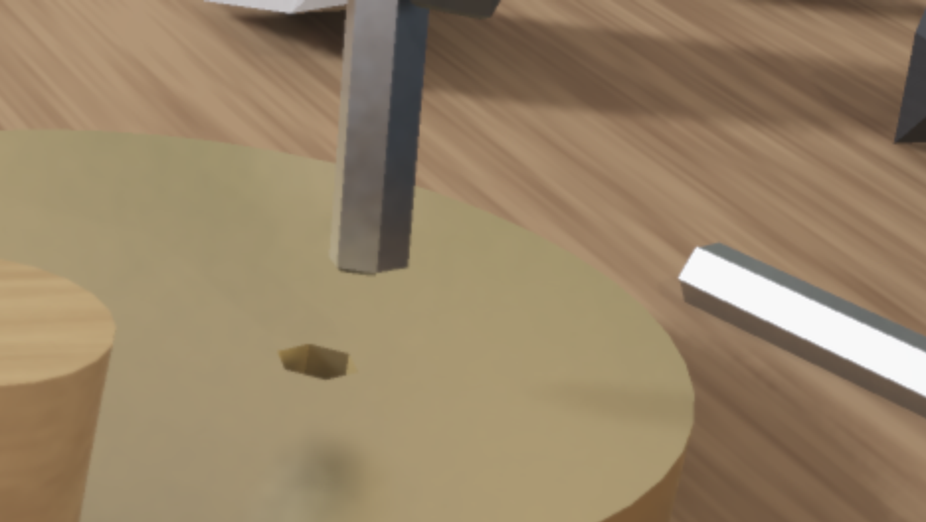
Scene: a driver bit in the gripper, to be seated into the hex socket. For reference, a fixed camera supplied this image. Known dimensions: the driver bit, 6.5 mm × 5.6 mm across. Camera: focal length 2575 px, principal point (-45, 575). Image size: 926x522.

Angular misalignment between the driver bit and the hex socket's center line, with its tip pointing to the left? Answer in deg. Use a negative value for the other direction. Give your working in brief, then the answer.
Tip at (368, 267)
20 mm back along its center line: (387, 9)
If it were straight, that would be at (408, 19)
The difference has a component of 22.3 px to the left
At about 13.46 px/mm, that's 22.3 / 13.46 = 1.7 mm
Its top leans asin(1.7 / 20) = 5° that way, so its tip points to the right
Final answer: -5
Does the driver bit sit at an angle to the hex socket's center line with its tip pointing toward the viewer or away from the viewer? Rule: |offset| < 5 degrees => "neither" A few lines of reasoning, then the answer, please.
If it were straight, the driver bit would be seen about 68° from end-on
It's seen about 75° from end-on
Its top leans 75 - 68 = 7° away from the viewer, so its tip points toward the viewer
Final answer: toward
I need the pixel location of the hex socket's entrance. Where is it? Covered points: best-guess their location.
(317, 361)
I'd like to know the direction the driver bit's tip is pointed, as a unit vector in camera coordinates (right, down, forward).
[-0.01, 0.93, 0.37]
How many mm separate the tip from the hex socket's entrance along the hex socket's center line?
8.9 mm
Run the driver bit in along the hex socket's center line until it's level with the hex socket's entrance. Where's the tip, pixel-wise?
(351, 369)
